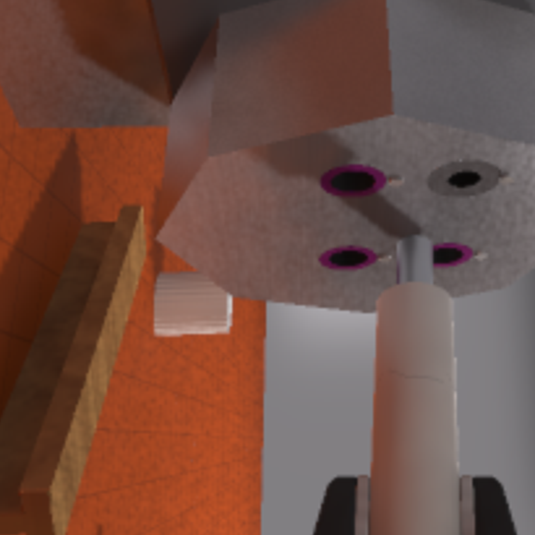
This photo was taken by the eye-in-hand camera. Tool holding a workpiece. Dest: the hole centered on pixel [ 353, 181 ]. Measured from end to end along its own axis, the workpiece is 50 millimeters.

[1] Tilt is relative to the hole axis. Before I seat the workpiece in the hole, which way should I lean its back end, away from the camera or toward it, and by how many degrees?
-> Away from the camera, by 13 degrees.

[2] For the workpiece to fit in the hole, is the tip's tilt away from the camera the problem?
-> Yes

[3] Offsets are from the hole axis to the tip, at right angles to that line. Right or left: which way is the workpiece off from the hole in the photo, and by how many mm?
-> Right, 8.5 mm

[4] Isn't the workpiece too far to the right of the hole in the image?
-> Yes

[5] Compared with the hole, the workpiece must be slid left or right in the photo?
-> Left

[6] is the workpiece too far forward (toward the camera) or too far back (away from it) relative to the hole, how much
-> too far back, 19.5 mm

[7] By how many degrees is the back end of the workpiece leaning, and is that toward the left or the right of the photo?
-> 4°, toward the left.

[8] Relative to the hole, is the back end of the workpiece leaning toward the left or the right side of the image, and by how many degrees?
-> Toward the left side, 4 degrees

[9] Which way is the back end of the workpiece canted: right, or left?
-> It's canted left.
